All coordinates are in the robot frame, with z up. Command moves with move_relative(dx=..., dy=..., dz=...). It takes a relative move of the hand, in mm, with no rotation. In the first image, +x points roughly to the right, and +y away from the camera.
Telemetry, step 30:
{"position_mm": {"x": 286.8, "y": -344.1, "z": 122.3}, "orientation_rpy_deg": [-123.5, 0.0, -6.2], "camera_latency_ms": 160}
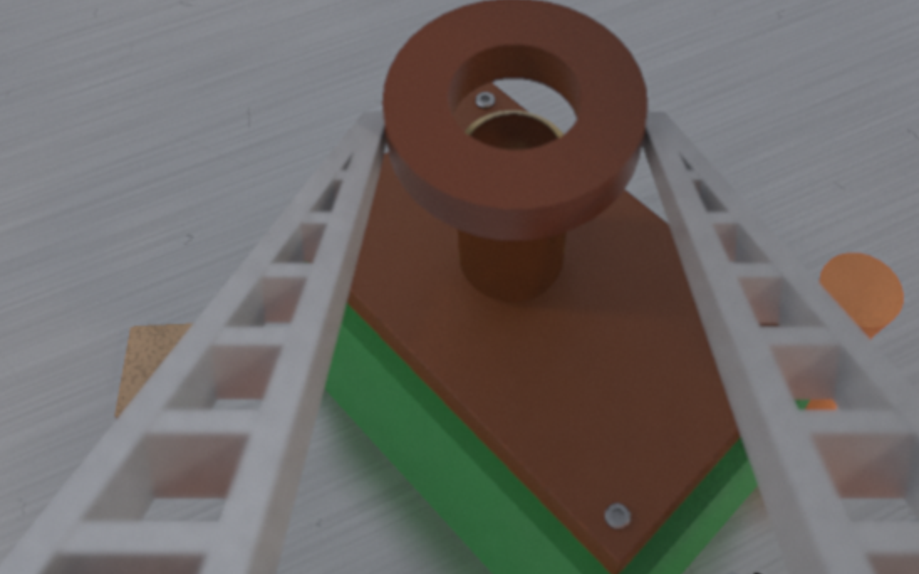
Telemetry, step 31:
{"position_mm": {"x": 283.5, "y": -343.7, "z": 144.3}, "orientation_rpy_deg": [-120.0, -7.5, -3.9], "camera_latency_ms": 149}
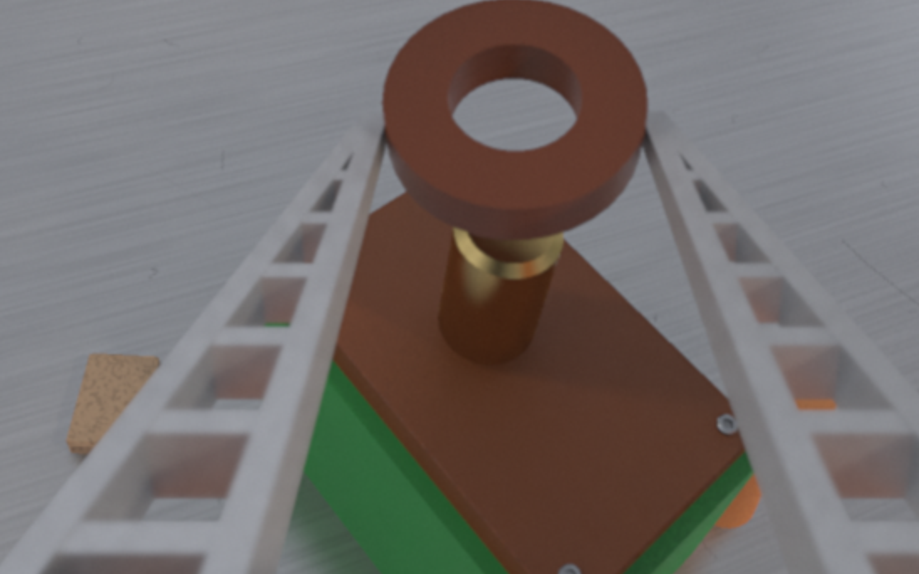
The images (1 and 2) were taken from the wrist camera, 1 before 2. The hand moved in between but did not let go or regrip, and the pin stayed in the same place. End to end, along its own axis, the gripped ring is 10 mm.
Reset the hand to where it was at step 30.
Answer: move_relative(dx=3.3, dy=-0.4, dz=-22.0)

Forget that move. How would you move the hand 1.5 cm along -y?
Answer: move_relative(dx=0.0, dy=-15.0, dz=0.0)
